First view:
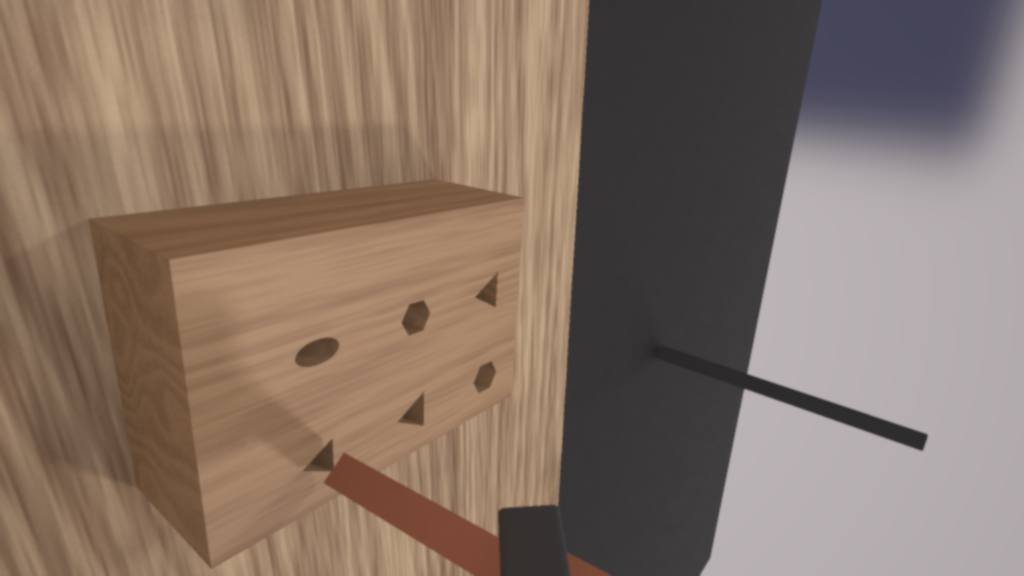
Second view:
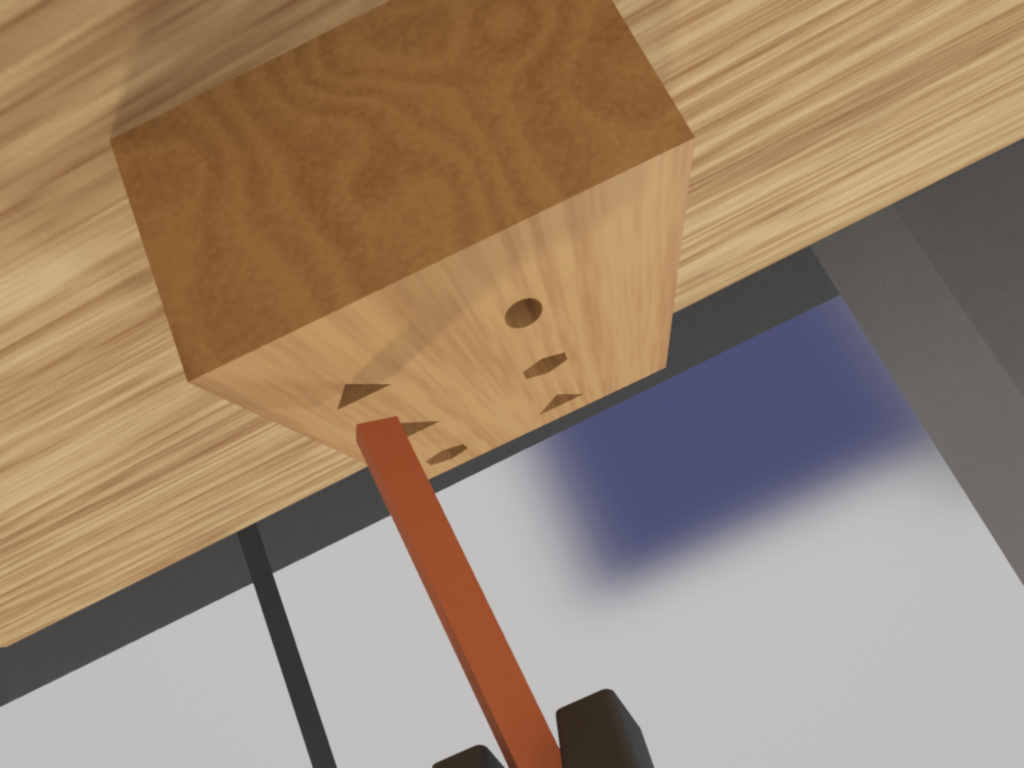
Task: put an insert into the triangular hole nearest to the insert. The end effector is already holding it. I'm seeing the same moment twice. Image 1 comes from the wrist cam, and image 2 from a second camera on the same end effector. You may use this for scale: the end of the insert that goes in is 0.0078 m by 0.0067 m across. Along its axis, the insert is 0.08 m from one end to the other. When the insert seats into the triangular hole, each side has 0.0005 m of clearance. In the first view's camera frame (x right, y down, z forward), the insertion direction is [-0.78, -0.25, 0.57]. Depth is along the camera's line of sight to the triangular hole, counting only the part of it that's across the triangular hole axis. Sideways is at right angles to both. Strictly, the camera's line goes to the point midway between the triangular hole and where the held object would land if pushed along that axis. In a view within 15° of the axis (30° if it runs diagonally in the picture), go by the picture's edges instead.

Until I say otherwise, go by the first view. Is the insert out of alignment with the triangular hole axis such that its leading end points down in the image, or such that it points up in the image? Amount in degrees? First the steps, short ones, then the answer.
Leading end at (339, 471)
30 mm back along its center line: (433, 526)
If it were straight, that would be at (430, 535)
The difference has a component of 9.9 px up in the image
At about 5.39 px/mm, that's 9.9 / 5.39 = 1.8 mm
Its tail end leans asin(1.8 / 30) = 3° that way, so its leading end points down in the image
Answer: down, 3°

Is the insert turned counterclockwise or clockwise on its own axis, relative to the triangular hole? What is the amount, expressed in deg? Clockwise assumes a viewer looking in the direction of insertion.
counterclockwise, 9°
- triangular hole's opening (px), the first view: (323, 460)
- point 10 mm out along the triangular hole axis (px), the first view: (349, 478)
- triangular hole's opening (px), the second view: (358, 392)
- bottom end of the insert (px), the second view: (370, 427)
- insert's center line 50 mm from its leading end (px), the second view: (522, 747)
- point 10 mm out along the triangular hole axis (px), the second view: (381, 451)
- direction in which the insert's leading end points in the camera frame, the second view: [-0.46, -0.85, 0.26]
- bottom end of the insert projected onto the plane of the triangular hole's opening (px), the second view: (357, 394)
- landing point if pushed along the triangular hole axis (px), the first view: (324, 460)
